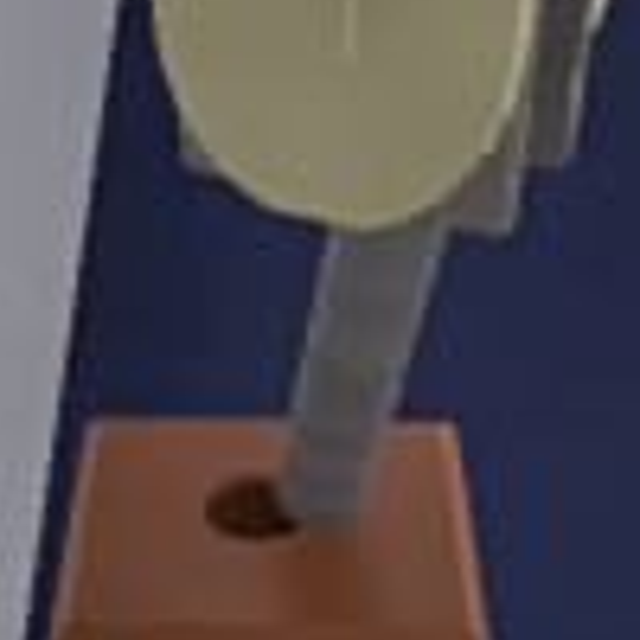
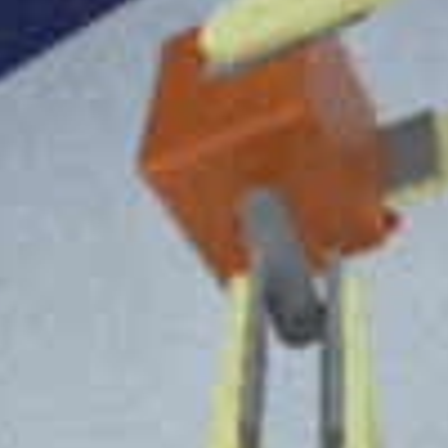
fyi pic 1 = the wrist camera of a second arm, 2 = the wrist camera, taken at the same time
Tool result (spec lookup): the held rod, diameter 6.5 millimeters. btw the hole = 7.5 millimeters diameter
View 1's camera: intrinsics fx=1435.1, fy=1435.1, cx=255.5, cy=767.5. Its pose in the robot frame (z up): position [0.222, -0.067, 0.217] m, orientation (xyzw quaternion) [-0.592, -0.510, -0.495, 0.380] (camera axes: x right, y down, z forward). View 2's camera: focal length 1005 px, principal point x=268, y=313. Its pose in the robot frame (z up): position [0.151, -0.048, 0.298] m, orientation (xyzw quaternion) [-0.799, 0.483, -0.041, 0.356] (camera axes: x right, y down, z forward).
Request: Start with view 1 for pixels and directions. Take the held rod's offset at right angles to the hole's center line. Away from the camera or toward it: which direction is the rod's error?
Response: Toward the camera.
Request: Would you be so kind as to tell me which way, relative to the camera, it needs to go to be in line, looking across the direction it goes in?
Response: Away from the camera
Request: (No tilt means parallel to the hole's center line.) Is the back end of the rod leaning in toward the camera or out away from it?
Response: toward
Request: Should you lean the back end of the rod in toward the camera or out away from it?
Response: away
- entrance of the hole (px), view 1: x=255, y=505
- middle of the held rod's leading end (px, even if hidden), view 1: x=318, y=499
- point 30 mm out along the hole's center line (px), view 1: x=255, y=82
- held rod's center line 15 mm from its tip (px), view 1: x=358, y=346
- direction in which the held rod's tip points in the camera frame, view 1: [-0.13, 0.48, 0.87]
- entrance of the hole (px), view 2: x=260, y=221
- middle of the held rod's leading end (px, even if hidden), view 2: x=258, y=203
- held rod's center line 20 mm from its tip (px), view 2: x=280, y=264
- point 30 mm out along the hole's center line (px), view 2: x=251, y=364
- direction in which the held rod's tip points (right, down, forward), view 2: [-0.15, -0.50, 0.86]
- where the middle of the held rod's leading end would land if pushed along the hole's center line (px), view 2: x=259, y=195
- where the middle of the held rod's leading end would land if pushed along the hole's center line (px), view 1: x=317, y=522
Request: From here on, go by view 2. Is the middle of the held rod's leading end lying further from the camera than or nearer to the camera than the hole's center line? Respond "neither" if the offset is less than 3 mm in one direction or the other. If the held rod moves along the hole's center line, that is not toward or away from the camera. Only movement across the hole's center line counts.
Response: nearer
